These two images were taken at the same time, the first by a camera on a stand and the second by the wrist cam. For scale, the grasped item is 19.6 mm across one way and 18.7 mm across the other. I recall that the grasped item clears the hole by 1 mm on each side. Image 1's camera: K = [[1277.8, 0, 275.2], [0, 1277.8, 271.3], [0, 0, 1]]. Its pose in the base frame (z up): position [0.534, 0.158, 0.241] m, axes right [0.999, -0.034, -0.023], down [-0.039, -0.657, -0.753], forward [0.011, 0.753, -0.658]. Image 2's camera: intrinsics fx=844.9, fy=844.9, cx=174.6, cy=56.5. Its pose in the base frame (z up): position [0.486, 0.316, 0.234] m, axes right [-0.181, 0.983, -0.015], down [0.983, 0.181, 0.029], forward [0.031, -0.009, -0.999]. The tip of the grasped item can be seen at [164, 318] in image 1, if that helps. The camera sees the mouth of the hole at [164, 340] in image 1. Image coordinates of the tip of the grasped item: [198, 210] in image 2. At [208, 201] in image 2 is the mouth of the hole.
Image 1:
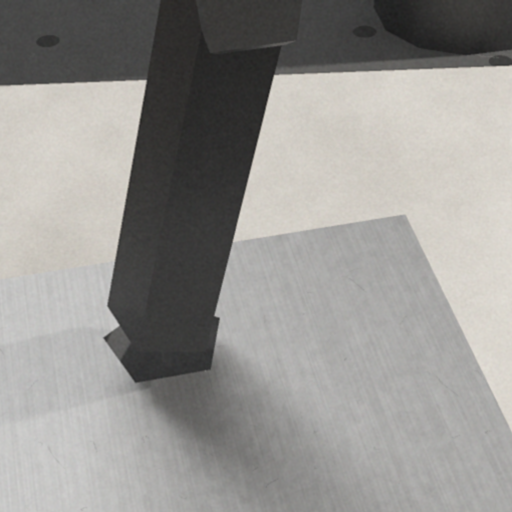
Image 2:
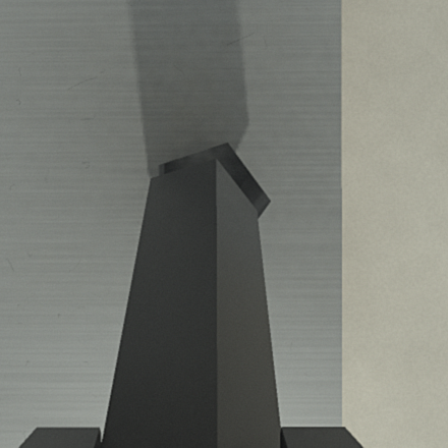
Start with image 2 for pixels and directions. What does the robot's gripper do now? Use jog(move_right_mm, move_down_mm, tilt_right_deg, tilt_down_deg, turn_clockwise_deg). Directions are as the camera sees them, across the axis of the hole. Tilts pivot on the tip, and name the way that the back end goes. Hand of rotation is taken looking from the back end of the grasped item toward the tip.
jog(2.0, -0.1, 2, -13, 0)
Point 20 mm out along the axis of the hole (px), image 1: [155, 257]
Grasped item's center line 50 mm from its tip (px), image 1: [214, 82]
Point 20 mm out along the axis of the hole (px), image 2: [212, 226]
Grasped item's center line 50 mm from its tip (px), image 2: [190, 392]
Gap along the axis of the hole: 7.4 mm
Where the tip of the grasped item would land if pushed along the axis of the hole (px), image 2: [197, 202]
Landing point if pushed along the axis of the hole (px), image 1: [167, 348]
